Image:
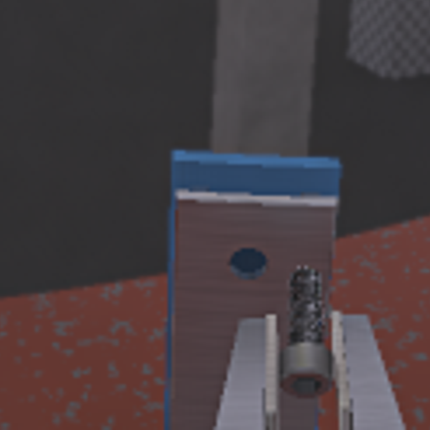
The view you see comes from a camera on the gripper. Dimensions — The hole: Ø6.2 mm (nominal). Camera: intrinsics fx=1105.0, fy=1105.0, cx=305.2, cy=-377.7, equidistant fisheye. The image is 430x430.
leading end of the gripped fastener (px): (305, 276)
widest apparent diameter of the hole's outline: 38 px
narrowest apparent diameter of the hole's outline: 31 px
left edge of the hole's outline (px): (229, 264)
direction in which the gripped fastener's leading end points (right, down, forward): [0.00, -0.26, 0.96]
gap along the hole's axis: 12 mm
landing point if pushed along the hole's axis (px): (301, 241)
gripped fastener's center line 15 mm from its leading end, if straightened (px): (311, 328)
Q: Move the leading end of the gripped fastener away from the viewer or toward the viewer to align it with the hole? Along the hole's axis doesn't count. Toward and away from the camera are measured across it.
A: away
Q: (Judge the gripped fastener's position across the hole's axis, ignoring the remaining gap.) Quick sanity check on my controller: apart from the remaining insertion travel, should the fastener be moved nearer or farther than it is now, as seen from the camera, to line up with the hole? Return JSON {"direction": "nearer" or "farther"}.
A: {"direction": "farther"}
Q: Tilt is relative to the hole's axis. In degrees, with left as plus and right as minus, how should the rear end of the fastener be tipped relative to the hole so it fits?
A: -3°
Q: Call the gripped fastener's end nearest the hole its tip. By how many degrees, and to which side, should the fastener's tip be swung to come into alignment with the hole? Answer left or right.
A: 3 degrees, left
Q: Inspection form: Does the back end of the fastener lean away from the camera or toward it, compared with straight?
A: The back end leans 18° away from the camera.
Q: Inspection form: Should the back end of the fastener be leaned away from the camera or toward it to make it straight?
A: The back end should be leaned 18° toward the camera.
